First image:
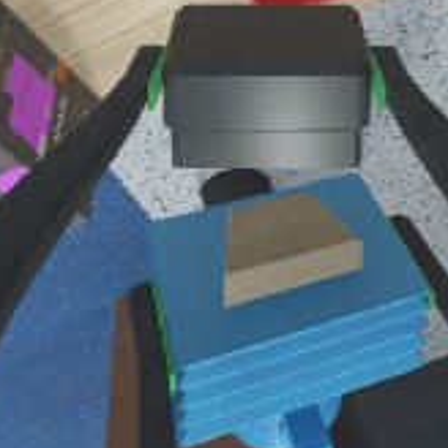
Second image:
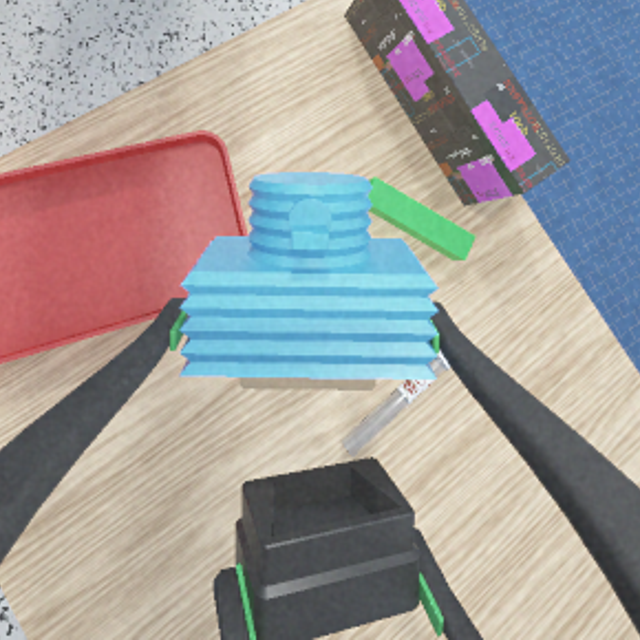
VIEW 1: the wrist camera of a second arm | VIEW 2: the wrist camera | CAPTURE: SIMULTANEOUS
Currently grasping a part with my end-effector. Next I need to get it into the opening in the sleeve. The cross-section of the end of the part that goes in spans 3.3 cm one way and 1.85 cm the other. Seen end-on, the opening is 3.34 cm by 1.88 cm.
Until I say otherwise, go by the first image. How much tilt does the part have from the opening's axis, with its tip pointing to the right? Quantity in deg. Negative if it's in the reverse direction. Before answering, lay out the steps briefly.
Tip at (282, 226)
50 mm back along its center line: (280, 392)
If it were straight, that would be at (280, 392)
The difference has a component of 0.0 px to the right
At about 3.98 px/mm, that's 0.0 / 3.98 = 0.0 mm
Its tail end leans asin(0.0 / 50) = 0° that way
=> 0
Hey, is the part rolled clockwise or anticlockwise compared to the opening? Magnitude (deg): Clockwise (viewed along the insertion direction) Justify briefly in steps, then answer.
Across its tip, its midline runs from (218, 243) to (342, 211)
Matched to the opening, that would run from (216, 226) to (347, 226)
So it's rolled about 18° clockwise
=> 18° clockwise
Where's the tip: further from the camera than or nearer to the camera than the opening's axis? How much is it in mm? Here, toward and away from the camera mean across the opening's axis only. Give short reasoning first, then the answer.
The first image: tip at (282, 226), opening at (266, 130)
The second image: tip at (307, 373), opening at (325, 496)
Let g be the gap along the axis, d the offset away from the first image's camera, and s the offset to the right in the first image
s ≈ 3.6 mm
In the first image it looks 20.8 mm out along the axis: 0.8 g - 0.61 d + 0.01 s = 20.8
In the second image it looks 26.4 mm out along the axis: 0.83 g + 0.52 d - 0.2 s = 26.4
Solving: g = 29.6 mm, d = 4.8 mm
=> 4.8 mm further
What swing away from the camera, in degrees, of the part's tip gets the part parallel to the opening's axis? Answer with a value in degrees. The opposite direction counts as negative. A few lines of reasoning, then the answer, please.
Tip at (282, 226)
50 mm back along its center line: (280, 392)
If it were straight, that would be at (280, 392)
The difference has a component of 0.0 px further from the camera
At about 4.04 px/mm, that's 0.0 / 4.04 = 0.0 mm
Its tail end leans asin(0.0 / 50) = 0° that way
=> 0
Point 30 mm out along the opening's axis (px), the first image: (266, 243)
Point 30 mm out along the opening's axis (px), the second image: (327, 378)
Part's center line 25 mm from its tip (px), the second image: (309, 276)
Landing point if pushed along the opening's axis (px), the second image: (306, 487)
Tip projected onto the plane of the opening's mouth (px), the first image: (283, 116)
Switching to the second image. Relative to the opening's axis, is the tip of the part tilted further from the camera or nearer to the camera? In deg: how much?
0°
